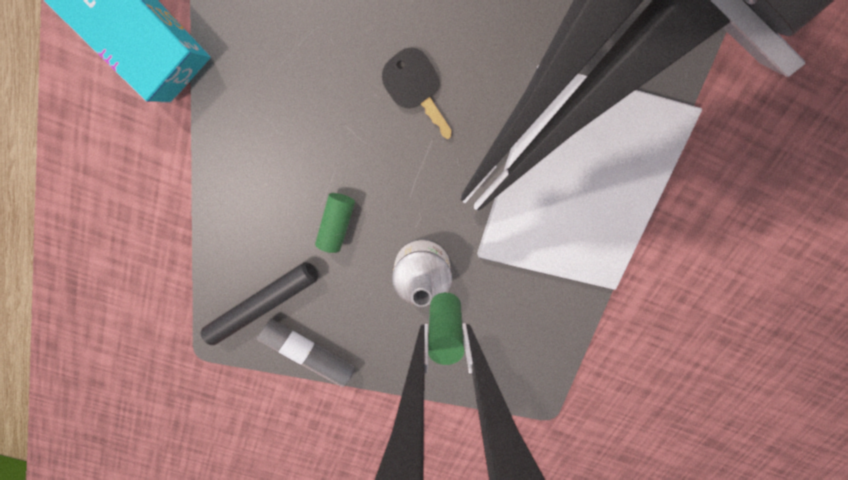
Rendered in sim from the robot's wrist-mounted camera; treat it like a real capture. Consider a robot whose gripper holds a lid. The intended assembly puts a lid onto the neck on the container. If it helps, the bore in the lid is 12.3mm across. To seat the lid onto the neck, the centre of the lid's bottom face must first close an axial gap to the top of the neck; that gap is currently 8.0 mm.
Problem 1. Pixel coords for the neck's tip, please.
x=421, y=297
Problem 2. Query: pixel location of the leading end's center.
x=445, y=304
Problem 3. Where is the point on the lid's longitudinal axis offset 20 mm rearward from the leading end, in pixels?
x=445, y=332
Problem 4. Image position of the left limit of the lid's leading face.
x=430, y=304
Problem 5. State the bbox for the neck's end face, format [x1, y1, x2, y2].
[410, 288, 431, 307]
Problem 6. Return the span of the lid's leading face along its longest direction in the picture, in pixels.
31
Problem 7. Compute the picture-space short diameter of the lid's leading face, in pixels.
25
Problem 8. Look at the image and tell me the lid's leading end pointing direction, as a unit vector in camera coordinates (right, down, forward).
[0.05, -0.44, 0.90]
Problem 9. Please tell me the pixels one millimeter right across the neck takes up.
2.0
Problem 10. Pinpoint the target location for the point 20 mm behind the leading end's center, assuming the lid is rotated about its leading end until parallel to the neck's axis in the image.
x=447, y=328
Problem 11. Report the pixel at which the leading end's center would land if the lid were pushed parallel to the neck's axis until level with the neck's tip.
x=444, y=296
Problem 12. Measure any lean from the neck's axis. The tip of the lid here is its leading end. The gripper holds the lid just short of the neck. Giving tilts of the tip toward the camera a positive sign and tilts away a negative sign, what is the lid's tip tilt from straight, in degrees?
+6°
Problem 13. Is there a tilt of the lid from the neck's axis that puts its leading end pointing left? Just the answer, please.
no
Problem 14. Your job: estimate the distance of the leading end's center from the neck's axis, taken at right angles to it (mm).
11.8
